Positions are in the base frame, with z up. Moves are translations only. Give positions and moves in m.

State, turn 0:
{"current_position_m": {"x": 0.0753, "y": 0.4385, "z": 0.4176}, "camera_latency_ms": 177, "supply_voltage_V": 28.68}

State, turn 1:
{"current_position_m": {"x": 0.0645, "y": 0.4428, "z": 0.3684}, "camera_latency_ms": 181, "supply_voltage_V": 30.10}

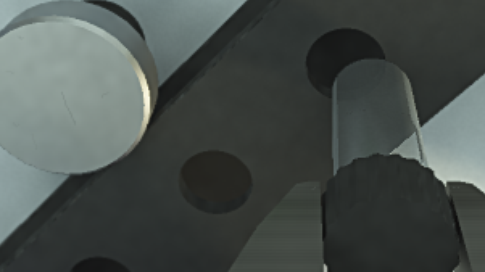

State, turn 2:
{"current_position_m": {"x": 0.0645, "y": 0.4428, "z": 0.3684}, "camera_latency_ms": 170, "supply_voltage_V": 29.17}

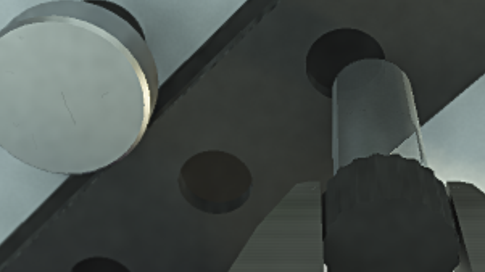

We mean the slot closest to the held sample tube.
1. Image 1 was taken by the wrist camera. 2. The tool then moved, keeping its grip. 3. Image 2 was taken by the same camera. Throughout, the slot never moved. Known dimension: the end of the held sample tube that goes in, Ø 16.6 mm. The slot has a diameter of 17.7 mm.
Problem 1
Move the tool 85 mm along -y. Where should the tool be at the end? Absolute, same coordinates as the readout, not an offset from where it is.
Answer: {"x": 0.0645, "y": 0.3578, "z": 0.3684}
